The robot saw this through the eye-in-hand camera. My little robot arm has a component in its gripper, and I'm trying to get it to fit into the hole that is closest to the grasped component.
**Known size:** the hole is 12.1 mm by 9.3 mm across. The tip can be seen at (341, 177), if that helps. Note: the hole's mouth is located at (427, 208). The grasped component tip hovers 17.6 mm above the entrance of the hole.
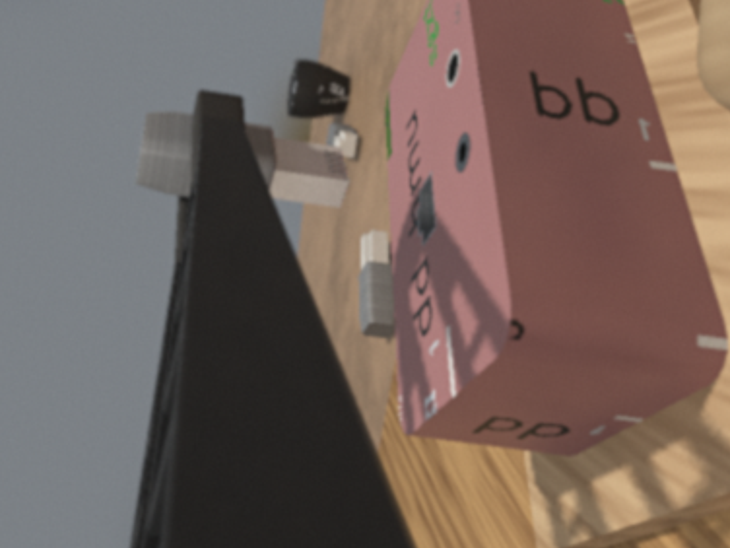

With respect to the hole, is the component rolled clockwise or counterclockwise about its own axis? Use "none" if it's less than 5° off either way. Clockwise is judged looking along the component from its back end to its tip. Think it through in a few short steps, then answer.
Across its tip, its midline runs from (335, 194) to (347, 159)
Matched to the hole, that would run from (334, 188) to (348, 165)
So it's rolled about 21° counterclockwise
Answer: counterclockwise
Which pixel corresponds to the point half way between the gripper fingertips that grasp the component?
(209, 145)
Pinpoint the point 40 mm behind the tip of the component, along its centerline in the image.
(143, 148)
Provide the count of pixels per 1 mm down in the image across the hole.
5.0
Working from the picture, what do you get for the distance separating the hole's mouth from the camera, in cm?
15.9 cm
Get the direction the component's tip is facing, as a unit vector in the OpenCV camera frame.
[0.98, 0.15, 0.10]
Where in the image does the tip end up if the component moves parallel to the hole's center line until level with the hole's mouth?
(427, 188)
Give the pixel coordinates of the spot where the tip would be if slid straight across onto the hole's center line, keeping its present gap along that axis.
(340, 197)
